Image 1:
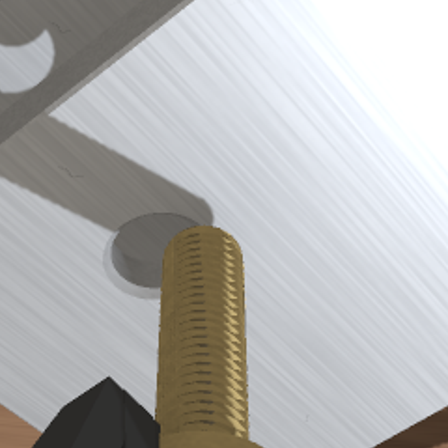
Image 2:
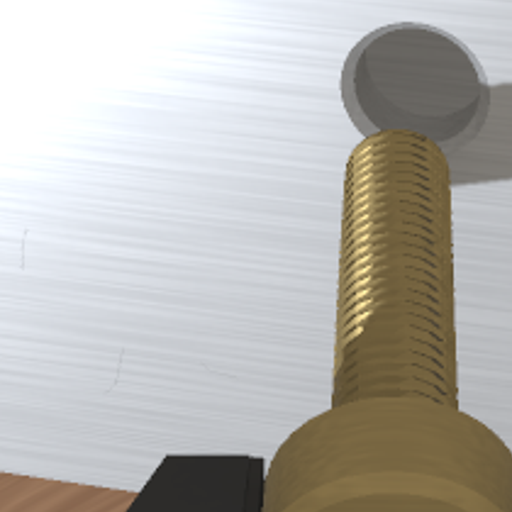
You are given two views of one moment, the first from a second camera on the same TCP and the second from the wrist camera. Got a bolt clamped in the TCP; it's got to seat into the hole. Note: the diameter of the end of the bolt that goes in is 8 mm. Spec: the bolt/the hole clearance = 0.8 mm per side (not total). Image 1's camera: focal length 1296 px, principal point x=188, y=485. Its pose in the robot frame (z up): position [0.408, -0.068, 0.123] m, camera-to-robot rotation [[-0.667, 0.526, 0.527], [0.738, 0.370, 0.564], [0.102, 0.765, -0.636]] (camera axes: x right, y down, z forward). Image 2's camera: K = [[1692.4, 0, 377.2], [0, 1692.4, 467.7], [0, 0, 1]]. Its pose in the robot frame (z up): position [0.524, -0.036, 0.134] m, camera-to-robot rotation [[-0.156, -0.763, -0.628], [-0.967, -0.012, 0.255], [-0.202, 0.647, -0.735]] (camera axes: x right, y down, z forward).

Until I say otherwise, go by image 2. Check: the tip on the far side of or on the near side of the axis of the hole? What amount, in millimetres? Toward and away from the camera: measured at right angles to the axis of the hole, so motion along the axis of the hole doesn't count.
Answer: far side, 4.7 mm
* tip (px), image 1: x=203, y=259
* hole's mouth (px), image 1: x=158, y=257
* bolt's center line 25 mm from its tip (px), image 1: x=201, y=420
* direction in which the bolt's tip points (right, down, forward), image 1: [0.01, -0.66, 0.75]
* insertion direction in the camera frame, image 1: [-0.10, -0.77, 0.64]
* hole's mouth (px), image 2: x=414, y=93
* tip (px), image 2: x=397, y=172
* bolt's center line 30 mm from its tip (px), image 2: x=394, y=435
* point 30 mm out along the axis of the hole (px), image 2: x=322, y=331
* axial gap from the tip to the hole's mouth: 3.6 mm
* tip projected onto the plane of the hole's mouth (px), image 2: x=406, y=148
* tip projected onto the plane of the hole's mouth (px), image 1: x=199, y=235

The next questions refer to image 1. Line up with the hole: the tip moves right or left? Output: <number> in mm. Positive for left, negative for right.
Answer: +4.3
